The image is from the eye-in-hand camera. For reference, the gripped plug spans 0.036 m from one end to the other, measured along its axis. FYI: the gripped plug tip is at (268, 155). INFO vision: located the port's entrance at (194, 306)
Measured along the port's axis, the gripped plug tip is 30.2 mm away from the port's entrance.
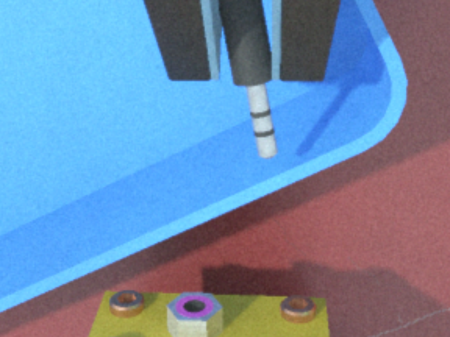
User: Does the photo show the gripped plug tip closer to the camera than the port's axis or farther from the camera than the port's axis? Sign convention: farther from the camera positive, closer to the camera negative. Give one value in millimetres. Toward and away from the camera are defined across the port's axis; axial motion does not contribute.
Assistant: -0.6
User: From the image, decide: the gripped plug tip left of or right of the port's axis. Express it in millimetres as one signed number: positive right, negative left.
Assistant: +13.4
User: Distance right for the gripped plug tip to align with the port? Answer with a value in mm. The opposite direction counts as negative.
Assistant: -13.4
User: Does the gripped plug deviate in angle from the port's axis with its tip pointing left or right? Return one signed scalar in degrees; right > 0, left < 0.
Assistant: +10
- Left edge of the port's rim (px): (183, 306)
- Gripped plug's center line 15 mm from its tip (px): (253, 73)
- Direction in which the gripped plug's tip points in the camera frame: [0.19, 0.93, 0.30]
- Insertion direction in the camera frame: [0.02, 0.95, 0.31]
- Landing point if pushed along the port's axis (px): (267, 307)
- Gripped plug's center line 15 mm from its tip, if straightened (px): (269, 71)
